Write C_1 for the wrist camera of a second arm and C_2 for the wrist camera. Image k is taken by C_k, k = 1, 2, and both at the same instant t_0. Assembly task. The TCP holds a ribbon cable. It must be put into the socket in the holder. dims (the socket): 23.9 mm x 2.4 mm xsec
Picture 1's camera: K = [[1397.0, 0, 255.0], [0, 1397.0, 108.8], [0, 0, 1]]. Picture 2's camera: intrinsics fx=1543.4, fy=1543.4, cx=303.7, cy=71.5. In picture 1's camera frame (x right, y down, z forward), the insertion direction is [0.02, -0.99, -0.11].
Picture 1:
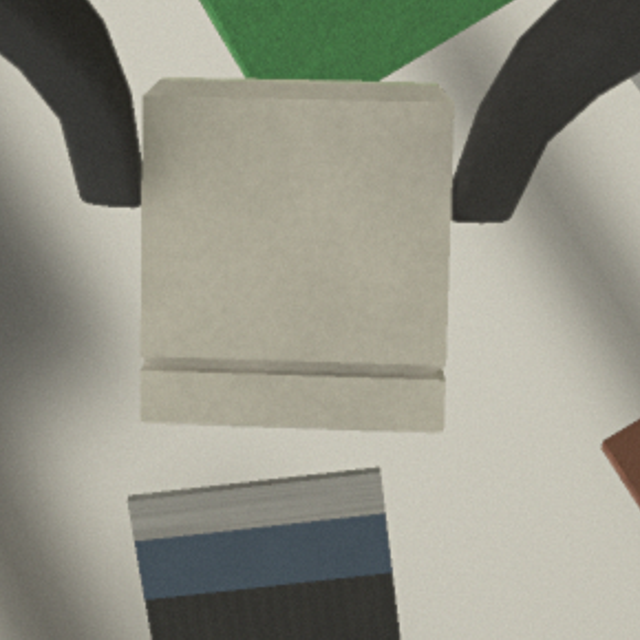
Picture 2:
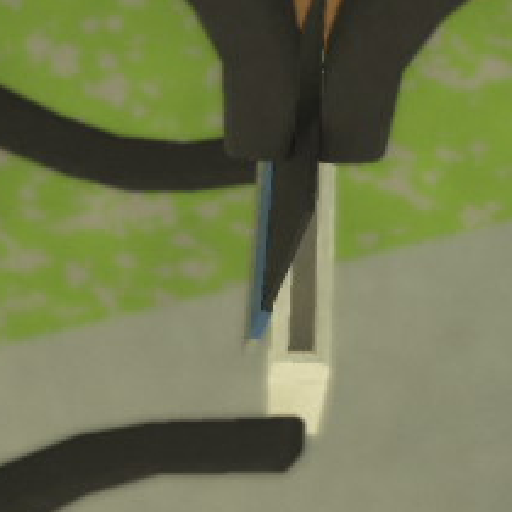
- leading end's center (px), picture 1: (253, 484)
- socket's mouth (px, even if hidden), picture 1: (291, 419)
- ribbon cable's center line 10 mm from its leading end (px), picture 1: (268, 582)
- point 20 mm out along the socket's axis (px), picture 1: (287, 629)
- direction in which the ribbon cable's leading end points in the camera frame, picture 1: [-0.13, -0.96, -0.25]
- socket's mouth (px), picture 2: (305, 229)
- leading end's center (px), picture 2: (256, 243)
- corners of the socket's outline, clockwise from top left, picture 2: (297, 115), (321, 116), (313, 350), (288, 349)
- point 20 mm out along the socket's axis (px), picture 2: (314, 151)
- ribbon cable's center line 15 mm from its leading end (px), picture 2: (286, 166)
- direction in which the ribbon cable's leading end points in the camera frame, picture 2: [-0.19, 0.53, 0.83]
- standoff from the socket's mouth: 4.4 mm
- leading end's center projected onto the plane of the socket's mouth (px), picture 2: (256, 258)
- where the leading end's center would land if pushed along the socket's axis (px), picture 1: (254, 435)
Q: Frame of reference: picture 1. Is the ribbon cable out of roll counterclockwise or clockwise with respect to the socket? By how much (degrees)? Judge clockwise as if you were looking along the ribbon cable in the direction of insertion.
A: 2° clockwise
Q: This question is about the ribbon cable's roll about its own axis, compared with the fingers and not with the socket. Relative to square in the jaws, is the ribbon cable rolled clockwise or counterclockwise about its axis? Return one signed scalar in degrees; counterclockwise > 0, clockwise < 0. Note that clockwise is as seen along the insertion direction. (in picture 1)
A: -2
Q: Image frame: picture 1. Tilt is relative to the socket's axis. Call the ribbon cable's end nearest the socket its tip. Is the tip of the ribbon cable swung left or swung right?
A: It's swung left.
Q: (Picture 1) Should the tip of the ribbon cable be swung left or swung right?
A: It should be swung right.
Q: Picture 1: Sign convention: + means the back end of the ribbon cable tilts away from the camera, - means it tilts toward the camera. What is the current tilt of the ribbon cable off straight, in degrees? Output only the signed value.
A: +9
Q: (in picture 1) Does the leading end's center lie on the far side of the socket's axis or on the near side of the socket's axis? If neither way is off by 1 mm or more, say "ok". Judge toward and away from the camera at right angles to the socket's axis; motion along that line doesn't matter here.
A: near side
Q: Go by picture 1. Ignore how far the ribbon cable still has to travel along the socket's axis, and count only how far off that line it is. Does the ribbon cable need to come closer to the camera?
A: No.
